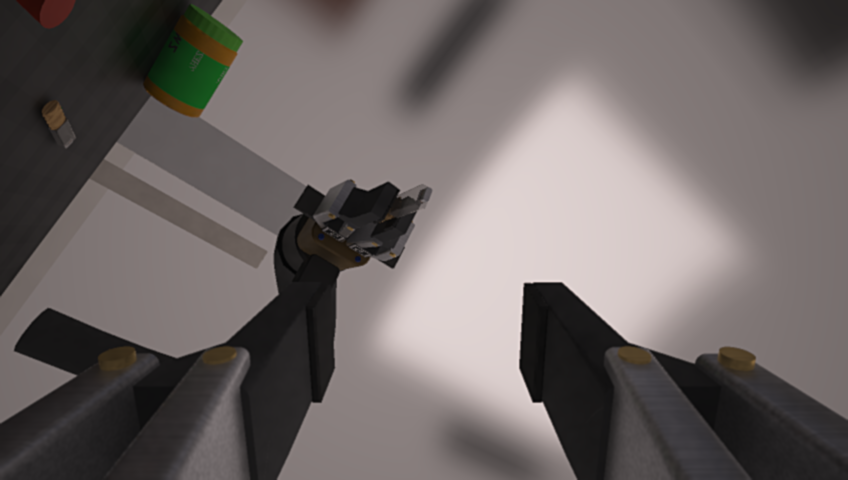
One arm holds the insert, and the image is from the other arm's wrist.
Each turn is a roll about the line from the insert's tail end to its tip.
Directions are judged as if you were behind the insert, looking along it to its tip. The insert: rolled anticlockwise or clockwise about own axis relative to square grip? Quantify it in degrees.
Clockwise, 8 degrees
